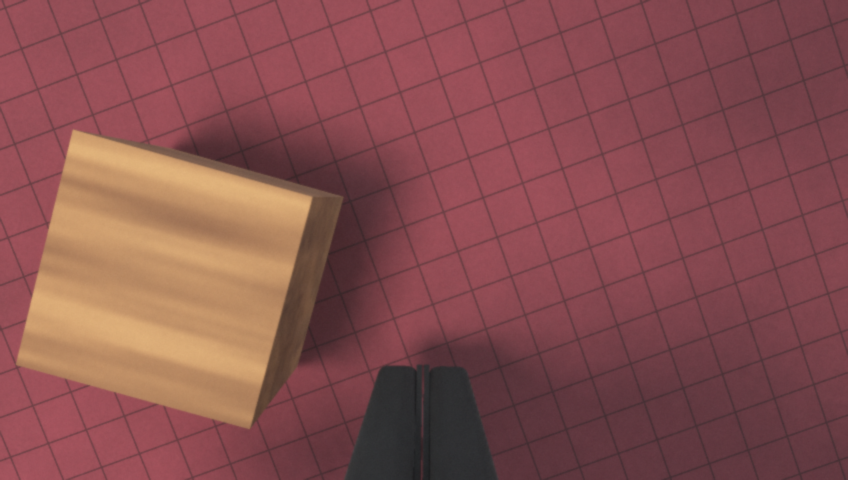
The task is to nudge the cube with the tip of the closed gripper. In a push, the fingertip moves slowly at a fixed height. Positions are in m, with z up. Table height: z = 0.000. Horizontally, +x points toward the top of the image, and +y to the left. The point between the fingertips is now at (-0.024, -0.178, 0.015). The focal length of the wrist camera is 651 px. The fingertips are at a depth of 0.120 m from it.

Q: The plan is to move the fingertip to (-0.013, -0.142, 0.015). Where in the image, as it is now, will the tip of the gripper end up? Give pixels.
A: (226, 318)

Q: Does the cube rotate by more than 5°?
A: Yes

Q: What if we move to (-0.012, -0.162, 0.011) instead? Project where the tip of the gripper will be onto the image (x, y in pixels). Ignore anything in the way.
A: (334, 306)

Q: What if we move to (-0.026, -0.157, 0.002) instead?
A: (318, 366)

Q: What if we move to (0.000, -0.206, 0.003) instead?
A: (560, 239)
